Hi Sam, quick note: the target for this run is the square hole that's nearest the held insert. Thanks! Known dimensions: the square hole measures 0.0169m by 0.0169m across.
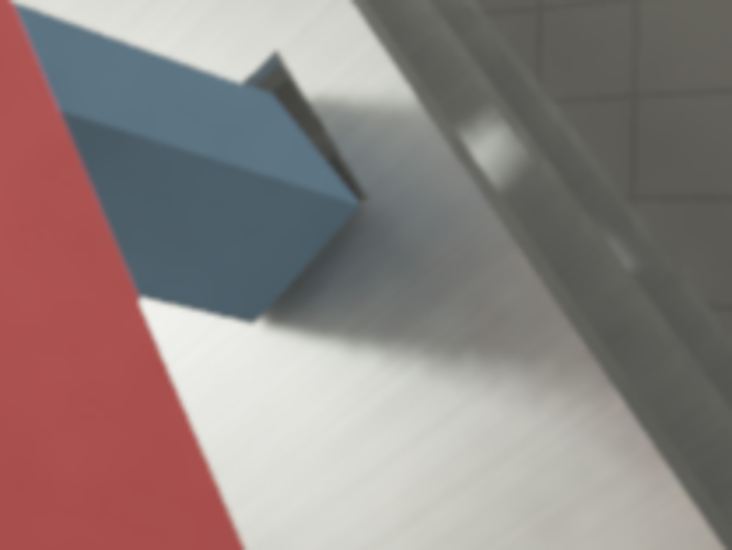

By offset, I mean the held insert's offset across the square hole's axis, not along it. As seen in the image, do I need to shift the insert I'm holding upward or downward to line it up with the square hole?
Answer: upward
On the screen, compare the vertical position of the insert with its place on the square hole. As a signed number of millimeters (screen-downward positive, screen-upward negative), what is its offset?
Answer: +2.0 mm
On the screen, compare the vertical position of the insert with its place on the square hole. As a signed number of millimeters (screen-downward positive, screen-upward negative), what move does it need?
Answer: -2.0 mm
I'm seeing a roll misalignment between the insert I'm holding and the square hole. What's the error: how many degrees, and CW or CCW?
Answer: 8° CCW
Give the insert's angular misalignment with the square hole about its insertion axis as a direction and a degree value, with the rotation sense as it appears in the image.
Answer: anticlockwise 8 deg
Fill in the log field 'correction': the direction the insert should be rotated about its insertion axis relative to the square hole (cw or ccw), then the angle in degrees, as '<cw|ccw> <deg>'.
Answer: cw 8
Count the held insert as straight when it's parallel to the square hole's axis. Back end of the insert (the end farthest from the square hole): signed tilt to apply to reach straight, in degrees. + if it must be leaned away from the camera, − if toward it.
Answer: -2°
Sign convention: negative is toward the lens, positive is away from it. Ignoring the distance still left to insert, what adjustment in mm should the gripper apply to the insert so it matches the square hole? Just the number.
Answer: 2.4
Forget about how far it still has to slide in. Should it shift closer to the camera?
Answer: No
